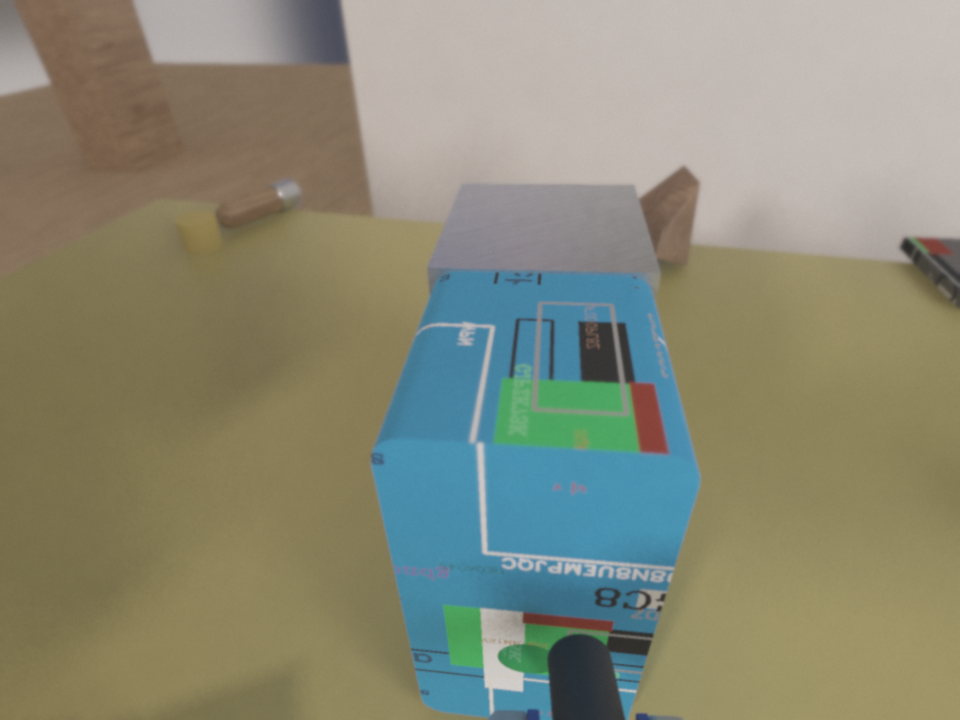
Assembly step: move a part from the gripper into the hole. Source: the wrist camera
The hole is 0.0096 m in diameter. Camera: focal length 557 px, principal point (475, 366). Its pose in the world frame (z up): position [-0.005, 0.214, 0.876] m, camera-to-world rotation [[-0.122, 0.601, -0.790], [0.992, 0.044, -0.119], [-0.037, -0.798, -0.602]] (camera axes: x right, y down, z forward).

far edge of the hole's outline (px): (527, 673)
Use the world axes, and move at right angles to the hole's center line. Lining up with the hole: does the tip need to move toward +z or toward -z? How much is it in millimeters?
15.0 mm -z
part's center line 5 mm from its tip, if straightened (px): (580, 701)
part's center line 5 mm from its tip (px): (584, 691)
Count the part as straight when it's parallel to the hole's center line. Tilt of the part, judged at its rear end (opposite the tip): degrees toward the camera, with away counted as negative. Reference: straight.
22°
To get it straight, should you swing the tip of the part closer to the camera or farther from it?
closer
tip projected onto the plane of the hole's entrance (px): (578, 613)
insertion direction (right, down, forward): [0.12, -0.60, 0.79]
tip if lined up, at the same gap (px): (525, 703)
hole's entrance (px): (527, 659)
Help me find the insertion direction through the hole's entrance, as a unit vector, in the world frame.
[-1.00, 0.00, 0.00]
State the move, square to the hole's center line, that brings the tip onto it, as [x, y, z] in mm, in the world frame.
[0.0, -6.9, -15.0]
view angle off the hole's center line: 65 degrees
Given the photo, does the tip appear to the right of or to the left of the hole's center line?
right
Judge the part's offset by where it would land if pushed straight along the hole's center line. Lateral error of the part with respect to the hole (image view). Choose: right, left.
Right
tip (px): (579, 660)
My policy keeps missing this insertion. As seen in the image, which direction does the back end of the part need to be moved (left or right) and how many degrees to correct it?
Left, 4 degrees
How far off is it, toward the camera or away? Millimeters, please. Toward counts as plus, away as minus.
+14.7 mm
